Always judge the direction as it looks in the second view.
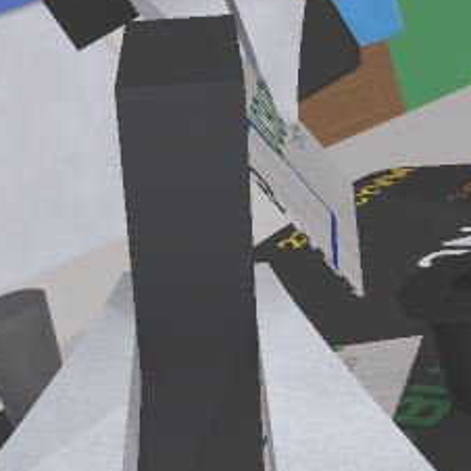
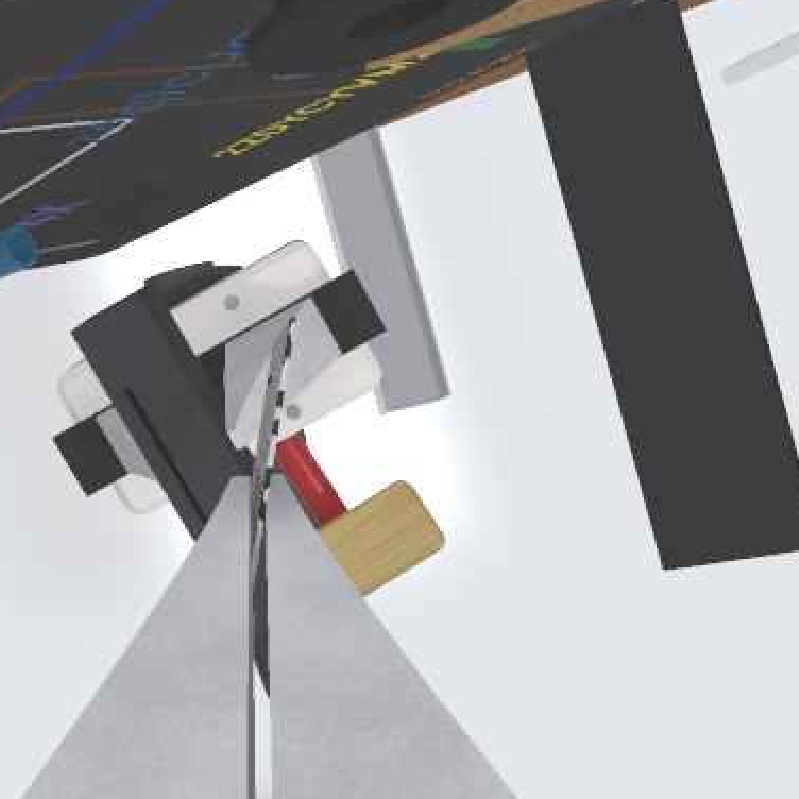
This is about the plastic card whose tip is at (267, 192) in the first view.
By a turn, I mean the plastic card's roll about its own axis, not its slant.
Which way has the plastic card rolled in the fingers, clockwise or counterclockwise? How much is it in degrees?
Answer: 11.9° clockwise
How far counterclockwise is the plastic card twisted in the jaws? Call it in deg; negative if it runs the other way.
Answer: -11.9
